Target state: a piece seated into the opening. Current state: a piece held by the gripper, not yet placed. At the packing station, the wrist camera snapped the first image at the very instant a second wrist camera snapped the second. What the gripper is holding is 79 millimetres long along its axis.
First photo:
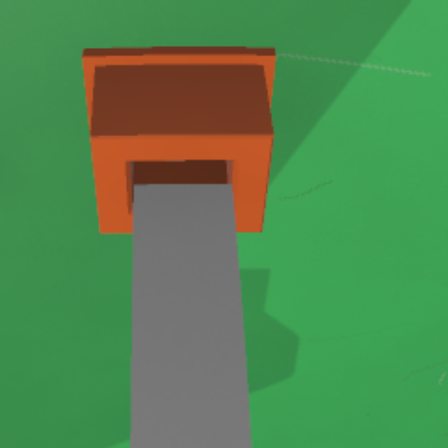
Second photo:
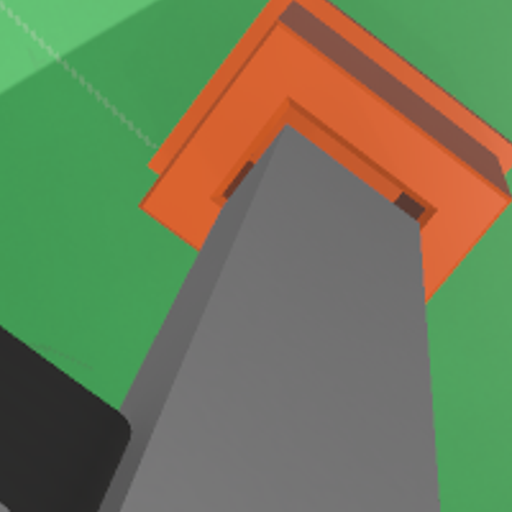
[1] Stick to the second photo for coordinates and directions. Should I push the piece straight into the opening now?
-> Yes. It's lined up and straight, so push it straight in.
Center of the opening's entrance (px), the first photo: (181, 188)
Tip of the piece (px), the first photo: (182, 204)
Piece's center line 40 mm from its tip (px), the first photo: (189, 422)
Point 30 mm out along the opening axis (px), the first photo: (186, 338)
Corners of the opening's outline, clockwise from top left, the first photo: (130, 164), (233, 163), (230, 210), (132, 211)
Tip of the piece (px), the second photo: (320, 214)
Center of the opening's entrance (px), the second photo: (322, 204)
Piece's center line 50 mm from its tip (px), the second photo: (265, 471)
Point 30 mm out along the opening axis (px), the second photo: (298, 315)
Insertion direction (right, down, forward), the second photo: [0.00, -0.27, 0.96]
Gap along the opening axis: 3.7 mm
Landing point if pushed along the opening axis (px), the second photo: (323, 203)
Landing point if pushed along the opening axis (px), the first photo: (182, 188)
